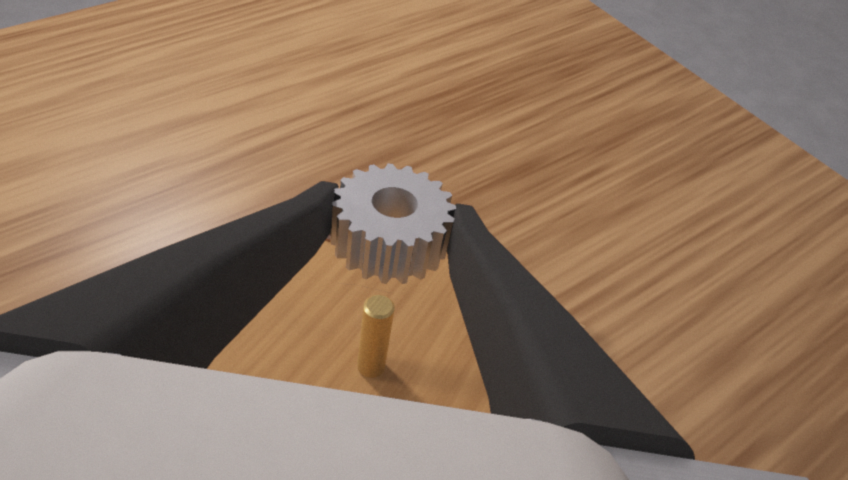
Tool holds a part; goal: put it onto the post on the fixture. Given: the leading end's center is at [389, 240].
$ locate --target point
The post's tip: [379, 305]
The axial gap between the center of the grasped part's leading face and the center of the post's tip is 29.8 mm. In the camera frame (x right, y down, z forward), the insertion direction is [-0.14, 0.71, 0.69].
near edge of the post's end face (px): [378, 315]
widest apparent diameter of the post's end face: 26 px
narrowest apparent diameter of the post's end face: 20 px
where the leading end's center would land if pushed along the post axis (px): [379, 309]
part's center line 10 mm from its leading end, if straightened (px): [393, 213]

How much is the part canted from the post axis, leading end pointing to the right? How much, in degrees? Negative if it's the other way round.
0
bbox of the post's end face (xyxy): [366, 295, 392, 315]

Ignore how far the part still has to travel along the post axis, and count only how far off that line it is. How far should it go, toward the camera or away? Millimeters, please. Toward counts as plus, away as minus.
-1.9 mm

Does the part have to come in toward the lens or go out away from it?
out
